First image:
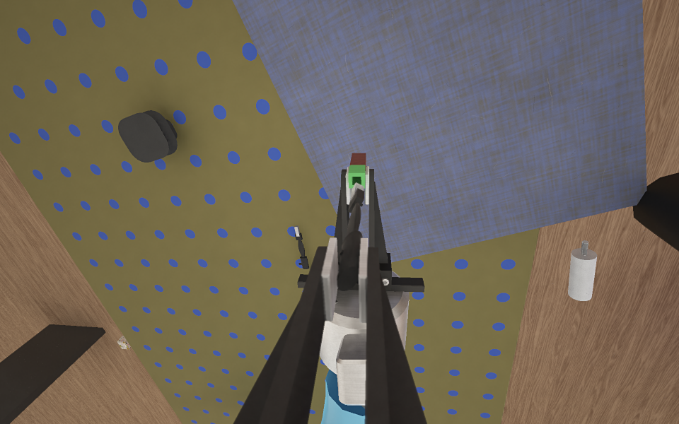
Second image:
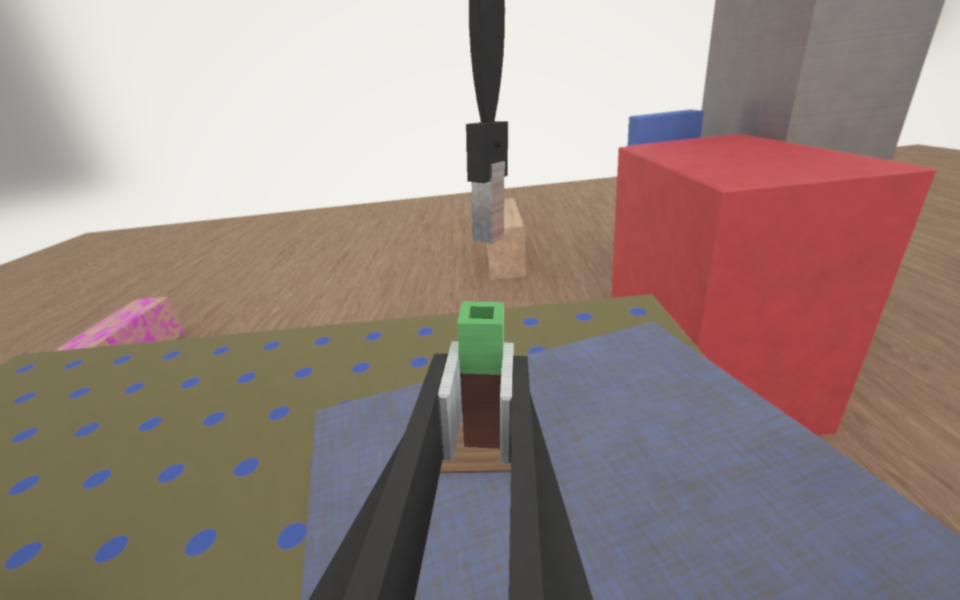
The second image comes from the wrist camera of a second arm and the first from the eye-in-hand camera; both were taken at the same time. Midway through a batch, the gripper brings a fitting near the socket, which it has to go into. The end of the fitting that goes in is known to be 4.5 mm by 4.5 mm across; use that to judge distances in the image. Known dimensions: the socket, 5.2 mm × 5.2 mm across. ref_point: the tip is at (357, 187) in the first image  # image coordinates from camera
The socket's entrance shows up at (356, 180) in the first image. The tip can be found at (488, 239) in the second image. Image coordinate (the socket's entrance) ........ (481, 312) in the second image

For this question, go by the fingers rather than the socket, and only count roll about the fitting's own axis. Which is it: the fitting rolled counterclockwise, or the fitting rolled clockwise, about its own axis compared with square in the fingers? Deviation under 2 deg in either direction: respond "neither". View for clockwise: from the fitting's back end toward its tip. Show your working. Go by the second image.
Across its tip, its midline runs from (478, 237) to (498, 241)
Square in the fingers, that would run from (476, 239) to (499, 239)
So it's rolled about 28° clockwise
Final answer: Clockwise
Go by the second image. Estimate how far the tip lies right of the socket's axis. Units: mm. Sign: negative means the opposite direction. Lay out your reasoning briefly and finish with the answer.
Tip at (488, 239), socket at (481, 312)
Gap along the axis ≈ 15.3 mm
Pushed straight in, it lands at (489, 306)
Its miss has a component of 7.5 px right
Scale that way ≈ 4.69 px/mm
Offset = 7.5 / 4.69 = 1.6 mm
Final answer: 1.6
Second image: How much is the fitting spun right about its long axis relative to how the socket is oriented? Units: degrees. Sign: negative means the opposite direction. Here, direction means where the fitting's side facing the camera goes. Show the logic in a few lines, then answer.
Across its tip, its midline runs from (478, 237) to (498, 241)
Matched to the socket, that would run from (476, 239) to (499, 239)
So it's rolled about 28° left
Final answer: -28
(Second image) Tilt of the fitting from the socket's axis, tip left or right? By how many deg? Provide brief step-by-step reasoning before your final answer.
Tip at (488, 239)
30 mm back along its center line: (487, 65)
If it were straight, that would be at (486, 65)
The difference has a component of 1.7 px right
At about 6.05 px/mm, that's 1.7 / 6.05 = 0.3 mm
Its back end leans asin(0.3 / 30) = 1° that way, so its tip points left
Final answer: 1 deg left
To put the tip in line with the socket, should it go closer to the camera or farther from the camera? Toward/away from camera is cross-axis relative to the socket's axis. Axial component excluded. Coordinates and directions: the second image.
Closer
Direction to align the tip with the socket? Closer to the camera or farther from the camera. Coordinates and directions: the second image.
Closer
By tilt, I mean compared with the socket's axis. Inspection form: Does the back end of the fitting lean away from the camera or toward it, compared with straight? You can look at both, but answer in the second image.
The back end leans 2° away from the camera.
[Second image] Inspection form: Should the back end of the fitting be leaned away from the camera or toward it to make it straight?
The back end should be leaned 2° toward the camera.
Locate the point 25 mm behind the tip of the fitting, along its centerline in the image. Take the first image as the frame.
(355, 209)
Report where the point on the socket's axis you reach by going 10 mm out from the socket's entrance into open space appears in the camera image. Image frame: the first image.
(355, 188)
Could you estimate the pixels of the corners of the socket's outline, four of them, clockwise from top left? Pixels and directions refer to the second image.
(470, 306), (494, 306), (493, 319), (468, 318)
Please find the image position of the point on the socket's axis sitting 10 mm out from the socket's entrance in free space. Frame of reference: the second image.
(480, 268)
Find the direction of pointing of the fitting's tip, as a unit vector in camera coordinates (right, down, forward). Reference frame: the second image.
[0.01, 0.90, 0.44]
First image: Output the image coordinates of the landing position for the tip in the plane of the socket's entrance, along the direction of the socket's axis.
(359, 176)
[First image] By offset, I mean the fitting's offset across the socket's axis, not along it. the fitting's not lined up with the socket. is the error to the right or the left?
to the right
